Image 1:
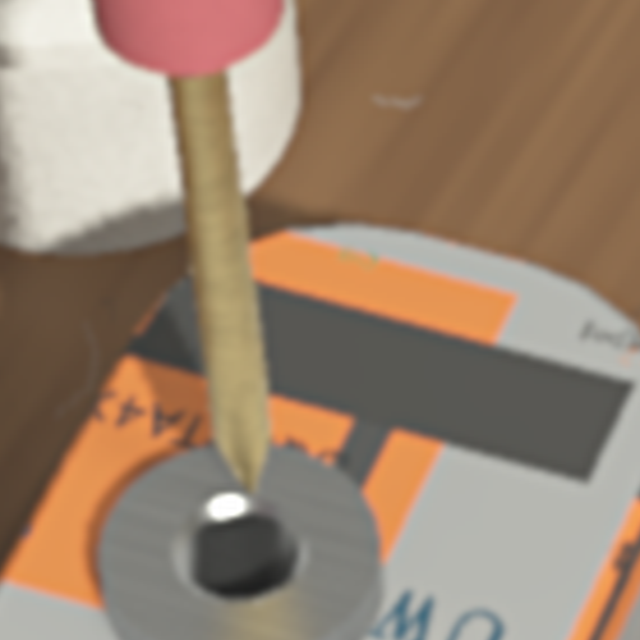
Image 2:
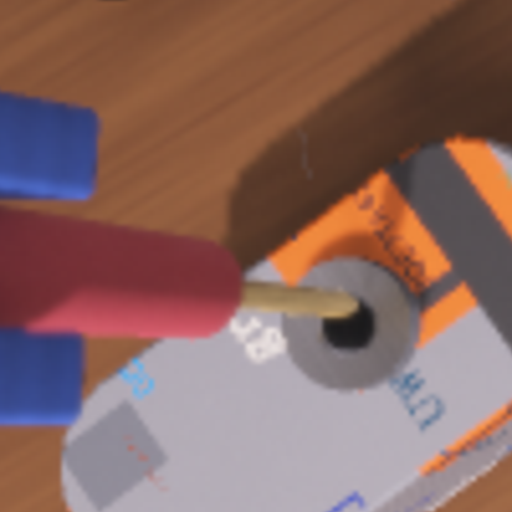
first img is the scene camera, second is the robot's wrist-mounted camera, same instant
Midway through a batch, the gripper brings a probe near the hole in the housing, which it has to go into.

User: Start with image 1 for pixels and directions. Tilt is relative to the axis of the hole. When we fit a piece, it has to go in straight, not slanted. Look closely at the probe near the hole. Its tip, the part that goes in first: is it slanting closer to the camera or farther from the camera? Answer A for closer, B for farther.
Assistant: A
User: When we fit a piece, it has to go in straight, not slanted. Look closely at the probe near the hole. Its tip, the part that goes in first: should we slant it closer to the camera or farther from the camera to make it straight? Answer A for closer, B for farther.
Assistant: B
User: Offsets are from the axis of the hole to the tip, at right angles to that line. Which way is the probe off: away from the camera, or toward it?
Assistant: away
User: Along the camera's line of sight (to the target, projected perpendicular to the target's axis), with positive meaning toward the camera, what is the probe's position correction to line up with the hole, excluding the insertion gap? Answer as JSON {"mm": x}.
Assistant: {"mm": 3}
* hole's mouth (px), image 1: (240,549)
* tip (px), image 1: (250,489)
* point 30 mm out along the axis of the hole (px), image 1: (198,136)
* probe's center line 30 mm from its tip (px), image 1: (195,57)
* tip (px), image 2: (357,306)
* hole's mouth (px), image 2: (345,324)
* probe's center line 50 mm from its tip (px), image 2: (80,276)
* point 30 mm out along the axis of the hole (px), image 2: (202,324)
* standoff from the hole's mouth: 1 mm
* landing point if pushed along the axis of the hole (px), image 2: (363,306)
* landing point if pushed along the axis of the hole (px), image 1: (252,508)
